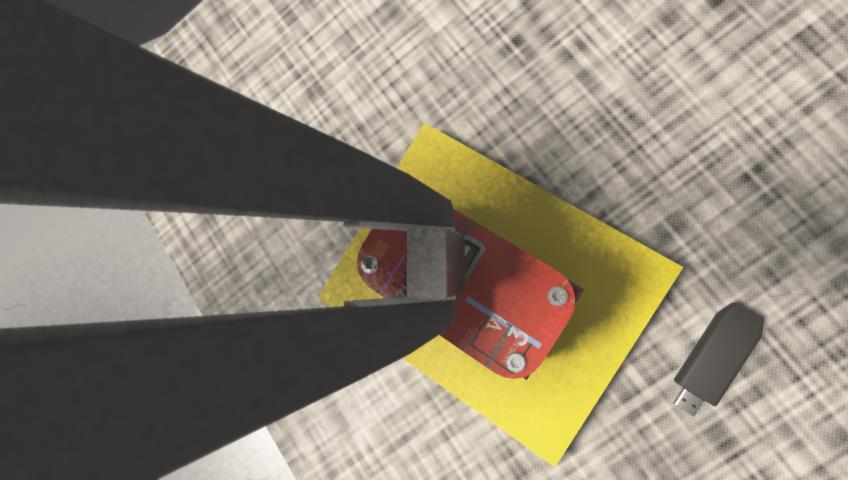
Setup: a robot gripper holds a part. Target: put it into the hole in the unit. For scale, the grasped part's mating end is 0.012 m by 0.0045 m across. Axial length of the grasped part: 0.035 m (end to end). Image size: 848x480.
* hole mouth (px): x=461, y=262
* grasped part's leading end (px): x=456, y=263
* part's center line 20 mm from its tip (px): x=441, y=263
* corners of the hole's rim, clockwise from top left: x=466, y=238, x=481, y=248, x=456, y=287, x=441, y=277
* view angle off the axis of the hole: 10°
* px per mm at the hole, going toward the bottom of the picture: 3.7
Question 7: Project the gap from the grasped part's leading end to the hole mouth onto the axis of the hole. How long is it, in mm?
Can't tell exactly from nearly end-on: roughly 0 to 8 mm. A look from the side would settle it.
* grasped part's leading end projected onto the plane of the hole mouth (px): x=457, y=263
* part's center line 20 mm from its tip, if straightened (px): x=442, y=258
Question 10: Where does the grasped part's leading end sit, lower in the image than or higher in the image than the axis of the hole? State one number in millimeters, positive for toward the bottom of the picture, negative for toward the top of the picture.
0.1
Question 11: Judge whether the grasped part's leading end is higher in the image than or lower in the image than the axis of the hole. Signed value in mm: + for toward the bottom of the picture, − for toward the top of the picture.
0.1
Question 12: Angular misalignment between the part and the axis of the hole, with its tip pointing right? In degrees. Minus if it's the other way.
0
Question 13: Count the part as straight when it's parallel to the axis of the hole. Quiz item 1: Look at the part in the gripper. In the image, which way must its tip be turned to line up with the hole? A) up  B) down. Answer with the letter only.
B
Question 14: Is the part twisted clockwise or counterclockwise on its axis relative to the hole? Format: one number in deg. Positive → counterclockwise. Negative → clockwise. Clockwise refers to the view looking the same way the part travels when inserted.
32
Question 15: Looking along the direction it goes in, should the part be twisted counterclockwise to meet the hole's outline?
No.
